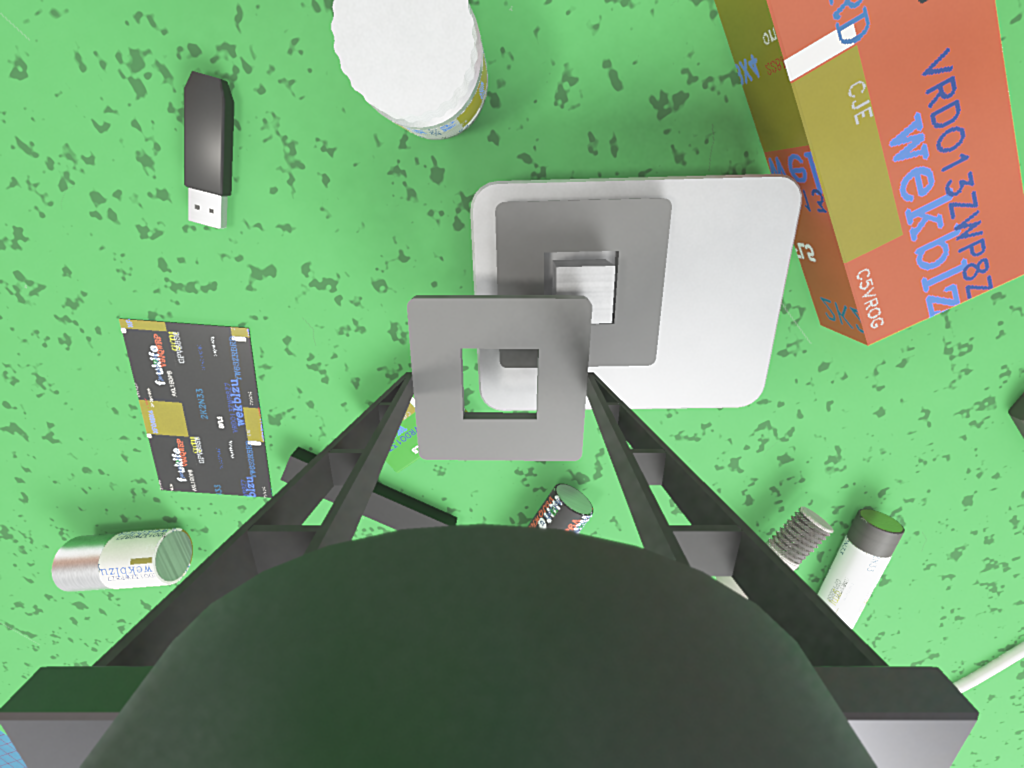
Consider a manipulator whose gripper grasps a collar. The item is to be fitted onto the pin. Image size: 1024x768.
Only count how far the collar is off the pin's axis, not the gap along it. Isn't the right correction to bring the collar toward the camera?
Yes
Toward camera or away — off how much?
21.1 mm away from the camera.
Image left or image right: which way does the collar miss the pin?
Image left
